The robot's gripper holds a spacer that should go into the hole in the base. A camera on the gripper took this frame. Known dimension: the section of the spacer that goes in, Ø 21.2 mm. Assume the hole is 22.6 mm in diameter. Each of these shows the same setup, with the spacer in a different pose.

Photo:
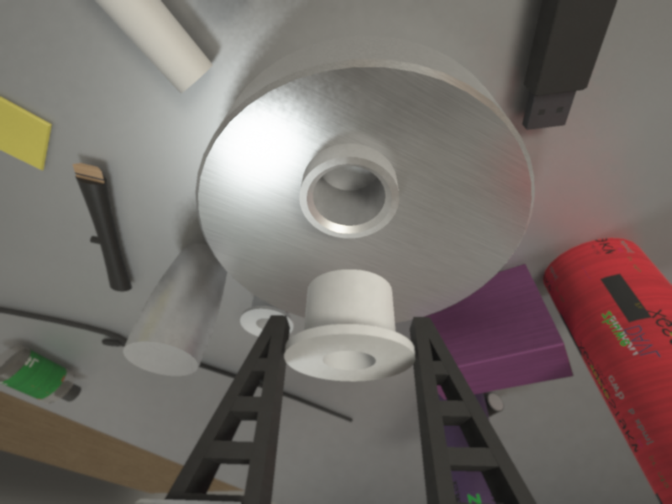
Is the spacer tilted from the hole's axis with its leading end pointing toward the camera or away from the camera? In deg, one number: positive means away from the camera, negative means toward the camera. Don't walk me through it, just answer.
-7
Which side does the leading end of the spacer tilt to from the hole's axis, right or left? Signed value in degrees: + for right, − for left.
-1
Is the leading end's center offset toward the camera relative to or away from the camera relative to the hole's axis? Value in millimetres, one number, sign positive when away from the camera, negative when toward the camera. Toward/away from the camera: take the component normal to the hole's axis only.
+4.9
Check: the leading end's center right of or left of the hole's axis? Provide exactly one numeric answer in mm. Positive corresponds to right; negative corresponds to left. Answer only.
+0.6

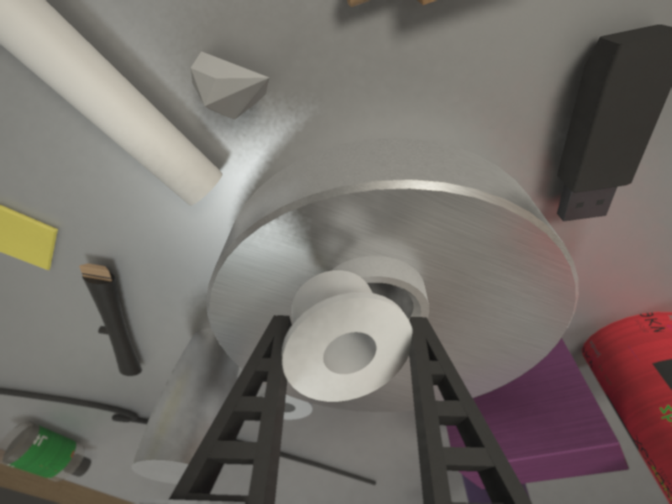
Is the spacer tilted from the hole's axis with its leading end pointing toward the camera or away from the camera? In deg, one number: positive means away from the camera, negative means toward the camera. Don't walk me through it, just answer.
+14
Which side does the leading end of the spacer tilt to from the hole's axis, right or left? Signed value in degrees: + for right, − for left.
-16
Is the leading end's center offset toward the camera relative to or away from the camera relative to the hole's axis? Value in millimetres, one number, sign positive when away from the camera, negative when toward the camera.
-8.3
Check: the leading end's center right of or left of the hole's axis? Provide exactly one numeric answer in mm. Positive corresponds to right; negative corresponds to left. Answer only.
-10.9

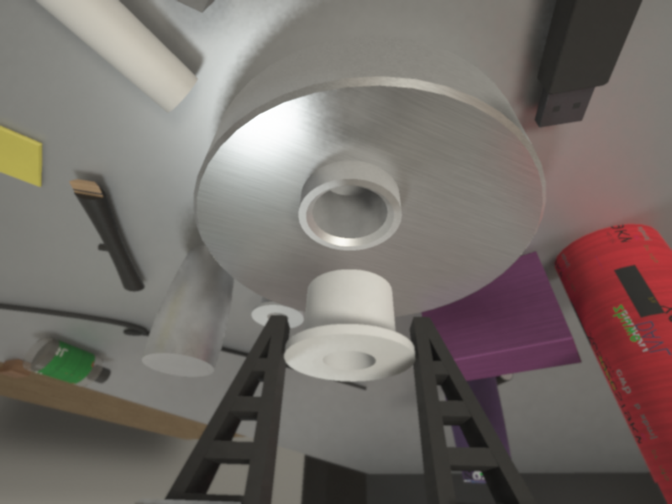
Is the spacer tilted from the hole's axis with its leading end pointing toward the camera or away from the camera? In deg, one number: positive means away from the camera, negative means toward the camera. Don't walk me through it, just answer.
0
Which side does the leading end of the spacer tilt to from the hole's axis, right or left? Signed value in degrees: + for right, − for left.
0
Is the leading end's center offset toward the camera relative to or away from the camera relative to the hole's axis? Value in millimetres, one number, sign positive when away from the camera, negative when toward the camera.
0.0
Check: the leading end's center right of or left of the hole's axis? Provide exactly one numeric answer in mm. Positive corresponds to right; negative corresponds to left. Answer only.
0.0
